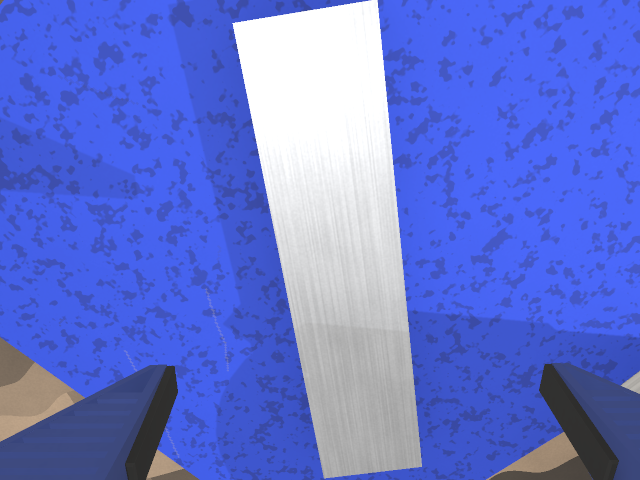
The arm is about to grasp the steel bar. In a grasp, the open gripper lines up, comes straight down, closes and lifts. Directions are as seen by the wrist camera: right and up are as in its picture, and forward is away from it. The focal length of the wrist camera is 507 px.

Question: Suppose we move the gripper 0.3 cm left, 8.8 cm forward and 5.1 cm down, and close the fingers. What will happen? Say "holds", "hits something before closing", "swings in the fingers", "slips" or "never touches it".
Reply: swings in the fingers

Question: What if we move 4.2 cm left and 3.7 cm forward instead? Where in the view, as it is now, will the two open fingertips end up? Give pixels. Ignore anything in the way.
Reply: (56, 340) and (321, 339)

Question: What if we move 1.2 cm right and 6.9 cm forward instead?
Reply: (272, 320) and (485, 320)

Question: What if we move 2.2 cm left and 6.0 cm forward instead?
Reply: (160, 325) and (385, 324)

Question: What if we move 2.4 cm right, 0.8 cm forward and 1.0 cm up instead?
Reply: (301, 319) and (636, 318)
